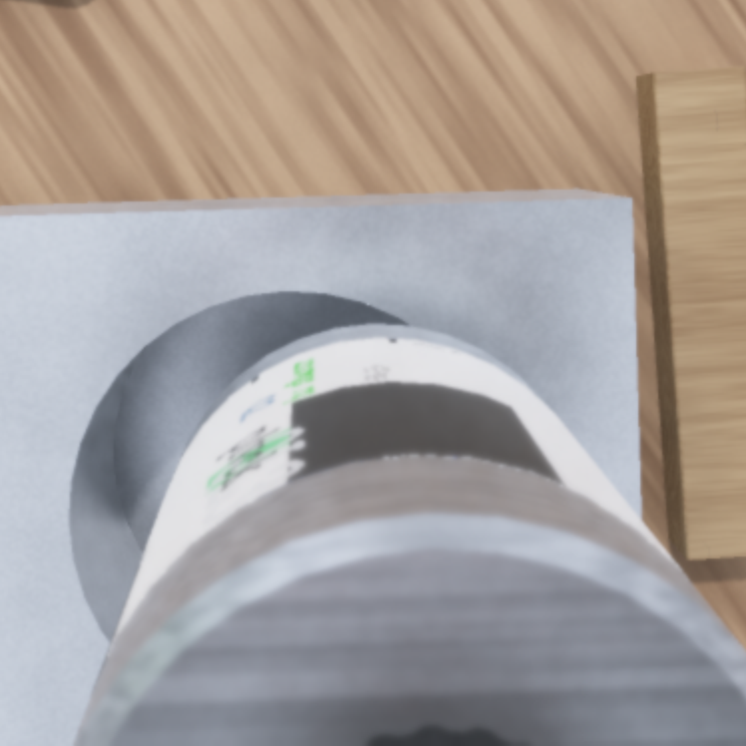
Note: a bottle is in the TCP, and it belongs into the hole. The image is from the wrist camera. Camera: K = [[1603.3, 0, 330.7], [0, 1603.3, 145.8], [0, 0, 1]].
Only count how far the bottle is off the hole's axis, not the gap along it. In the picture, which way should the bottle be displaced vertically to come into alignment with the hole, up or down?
Down

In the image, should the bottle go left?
Yes

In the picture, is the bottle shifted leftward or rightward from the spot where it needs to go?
It's shifted rightward.
